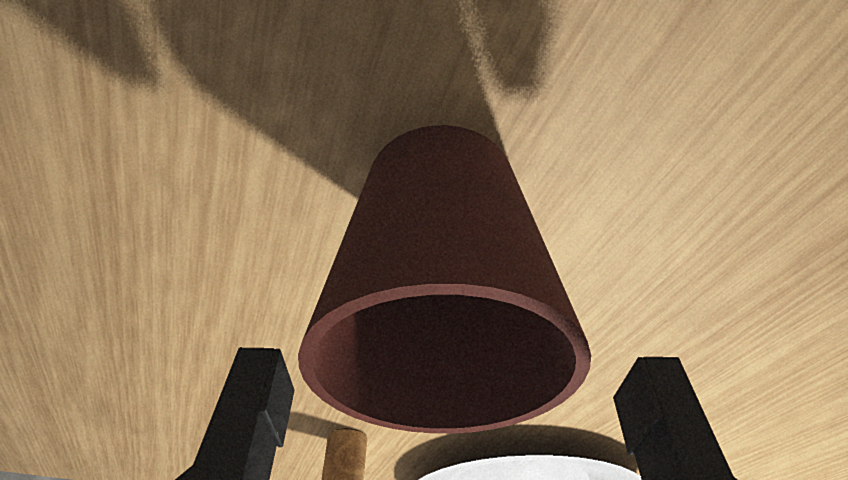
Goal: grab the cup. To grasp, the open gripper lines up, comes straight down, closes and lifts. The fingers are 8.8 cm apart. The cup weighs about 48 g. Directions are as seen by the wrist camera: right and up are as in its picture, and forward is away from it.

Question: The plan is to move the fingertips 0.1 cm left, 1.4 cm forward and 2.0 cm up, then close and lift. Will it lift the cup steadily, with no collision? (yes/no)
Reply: yes

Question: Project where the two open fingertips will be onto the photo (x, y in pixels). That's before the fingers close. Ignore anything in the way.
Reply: (296, 288) and (600, 295)

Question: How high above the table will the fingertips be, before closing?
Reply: 4.5 cm

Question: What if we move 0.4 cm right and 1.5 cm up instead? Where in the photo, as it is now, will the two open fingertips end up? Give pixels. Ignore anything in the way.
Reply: (302, 313) and (637, 321)
